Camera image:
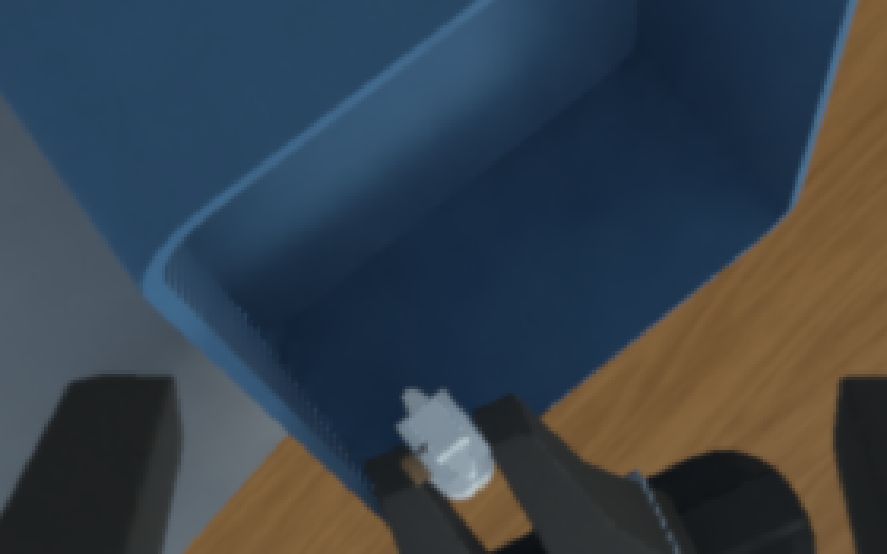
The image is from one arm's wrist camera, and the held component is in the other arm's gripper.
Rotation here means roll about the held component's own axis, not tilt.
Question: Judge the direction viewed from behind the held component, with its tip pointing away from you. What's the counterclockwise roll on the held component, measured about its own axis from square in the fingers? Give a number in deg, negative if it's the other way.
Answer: -14
